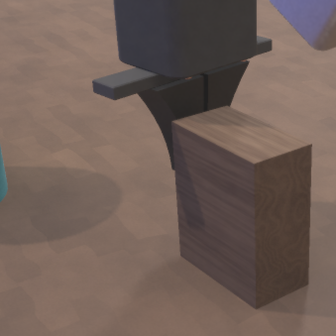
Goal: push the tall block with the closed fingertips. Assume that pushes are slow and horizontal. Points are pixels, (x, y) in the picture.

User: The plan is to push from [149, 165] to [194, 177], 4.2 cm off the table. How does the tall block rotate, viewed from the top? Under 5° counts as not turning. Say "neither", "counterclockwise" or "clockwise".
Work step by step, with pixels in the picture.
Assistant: In the picture, it goes mostly right.
The center of mass is at [241, 204]. Projected to the push's height, it's at [240, 188].
The push's line passes through the center of mass.
Pushing right, through the center of mass, slides it with almost no turn.
Answer: neither
